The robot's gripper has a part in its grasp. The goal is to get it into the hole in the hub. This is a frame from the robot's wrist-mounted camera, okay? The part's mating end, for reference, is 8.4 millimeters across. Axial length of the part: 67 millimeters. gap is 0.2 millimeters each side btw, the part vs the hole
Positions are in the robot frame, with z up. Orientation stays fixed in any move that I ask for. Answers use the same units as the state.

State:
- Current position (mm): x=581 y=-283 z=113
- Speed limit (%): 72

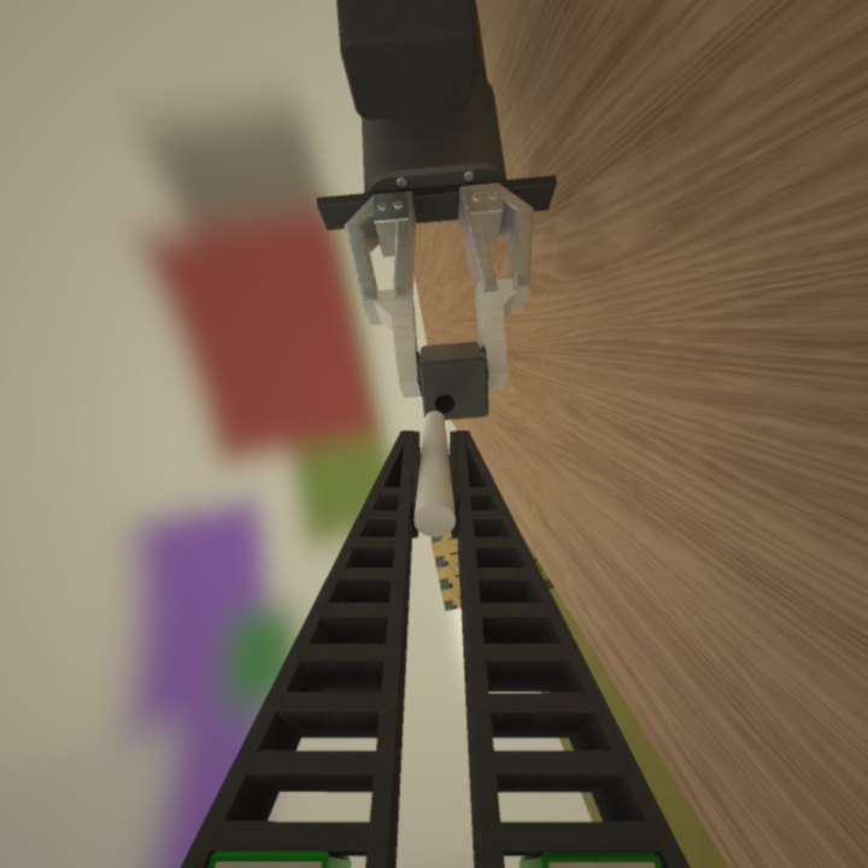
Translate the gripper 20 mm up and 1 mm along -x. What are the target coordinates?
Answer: x=580 y=-283 z=133
